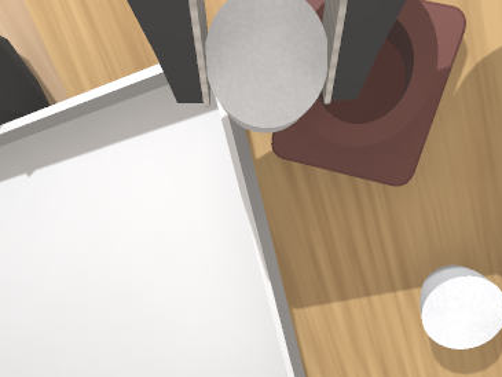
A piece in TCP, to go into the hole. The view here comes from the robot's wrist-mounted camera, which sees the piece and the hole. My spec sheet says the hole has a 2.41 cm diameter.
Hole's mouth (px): (362, 69)
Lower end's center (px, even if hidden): (263, 89)
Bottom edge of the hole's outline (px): (358, 123)
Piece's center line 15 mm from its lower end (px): (265, 72)
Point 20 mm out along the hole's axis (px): (361, 52)
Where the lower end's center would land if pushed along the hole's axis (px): (266, 91)
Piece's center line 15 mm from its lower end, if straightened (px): (249, 80)

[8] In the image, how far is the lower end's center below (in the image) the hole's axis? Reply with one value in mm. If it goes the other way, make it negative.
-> 4

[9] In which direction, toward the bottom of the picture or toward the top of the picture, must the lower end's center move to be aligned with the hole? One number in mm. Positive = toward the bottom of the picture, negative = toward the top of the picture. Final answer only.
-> -4

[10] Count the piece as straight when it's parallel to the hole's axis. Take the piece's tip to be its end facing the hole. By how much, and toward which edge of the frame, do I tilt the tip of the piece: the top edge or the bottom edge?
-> 6.3° toward the top edge

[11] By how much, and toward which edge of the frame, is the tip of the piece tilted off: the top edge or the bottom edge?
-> 6.3° toward the bottom edge

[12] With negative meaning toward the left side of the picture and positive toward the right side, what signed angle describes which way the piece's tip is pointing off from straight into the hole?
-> -14.2°

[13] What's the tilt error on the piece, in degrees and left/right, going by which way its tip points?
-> 14.2° left
